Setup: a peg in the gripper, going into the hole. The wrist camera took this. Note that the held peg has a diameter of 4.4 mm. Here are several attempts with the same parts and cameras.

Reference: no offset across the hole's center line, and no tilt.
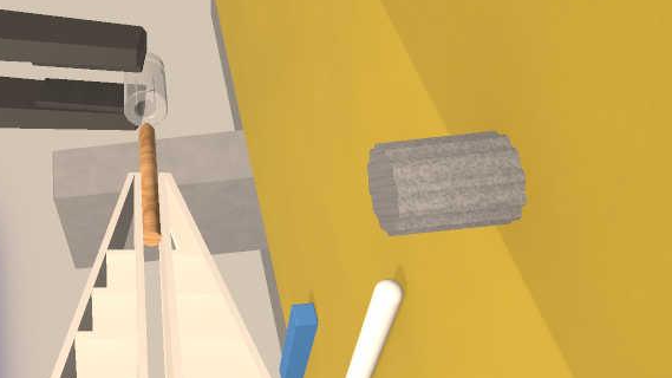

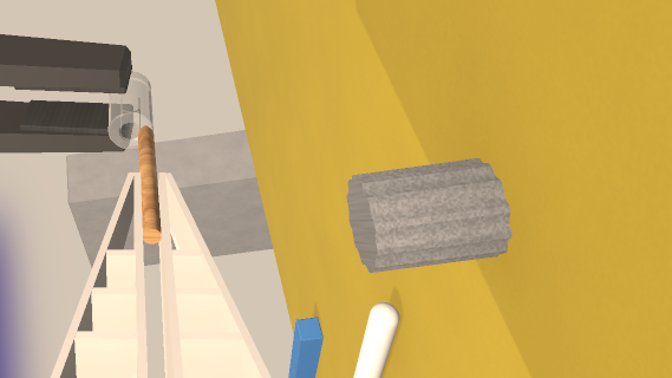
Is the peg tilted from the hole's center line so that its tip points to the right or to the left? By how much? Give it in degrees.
0.6° left
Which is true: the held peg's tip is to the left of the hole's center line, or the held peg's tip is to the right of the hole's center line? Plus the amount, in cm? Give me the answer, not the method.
0.41 cm right

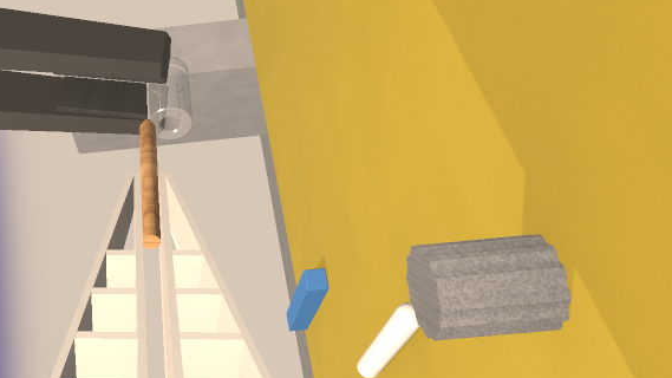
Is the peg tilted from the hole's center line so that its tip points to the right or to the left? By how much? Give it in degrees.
0.0°
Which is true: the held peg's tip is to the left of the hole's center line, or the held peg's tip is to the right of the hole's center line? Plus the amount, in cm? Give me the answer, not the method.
0.63 cm left

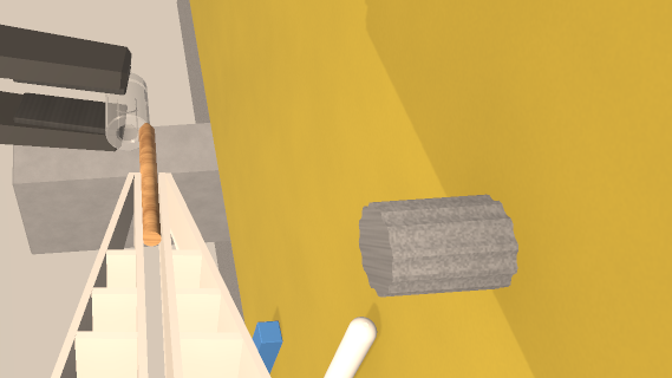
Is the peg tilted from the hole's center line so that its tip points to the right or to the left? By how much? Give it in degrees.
1.0° right
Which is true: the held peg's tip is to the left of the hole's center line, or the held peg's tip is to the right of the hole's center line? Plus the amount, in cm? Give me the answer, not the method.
0.52 cm right

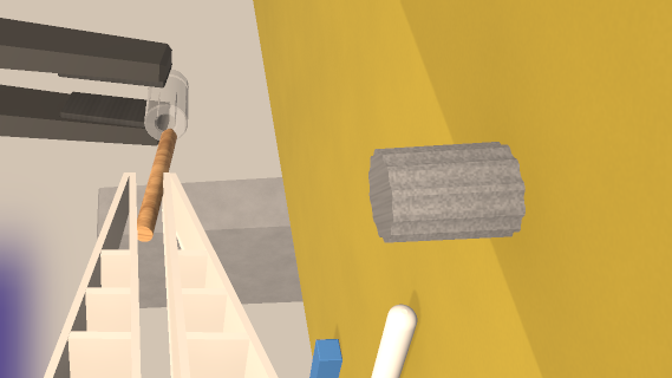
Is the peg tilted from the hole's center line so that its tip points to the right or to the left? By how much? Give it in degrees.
6.1° right
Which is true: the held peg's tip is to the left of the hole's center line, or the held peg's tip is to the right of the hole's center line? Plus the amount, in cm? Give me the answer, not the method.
0.14 cm right

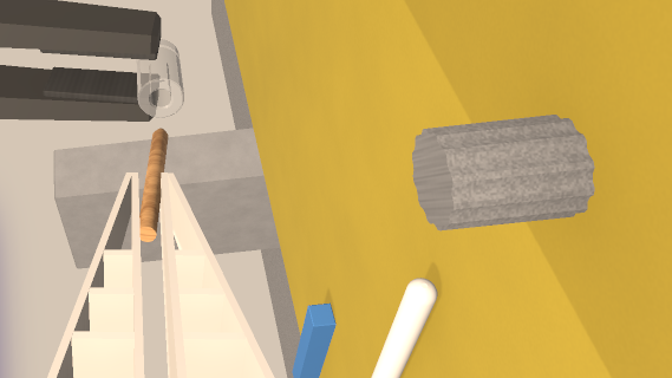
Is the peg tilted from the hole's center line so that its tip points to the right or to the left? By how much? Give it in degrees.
6.3° right
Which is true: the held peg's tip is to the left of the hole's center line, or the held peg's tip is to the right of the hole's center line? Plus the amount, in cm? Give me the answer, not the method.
0.07 cm left

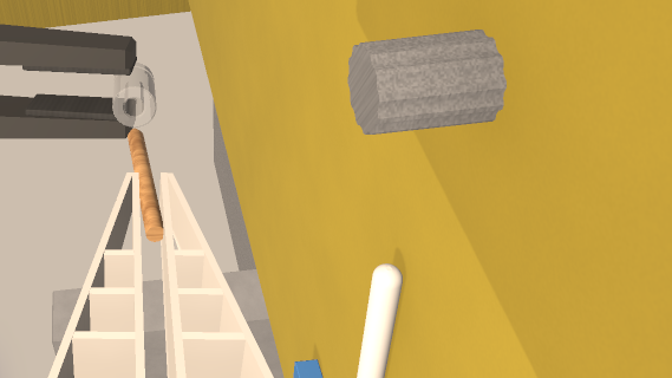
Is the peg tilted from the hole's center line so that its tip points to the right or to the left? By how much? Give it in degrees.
5.7° left
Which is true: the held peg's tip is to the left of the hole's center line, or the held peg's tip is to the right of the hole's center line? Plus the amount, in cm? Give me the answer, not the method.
0.01 cm left
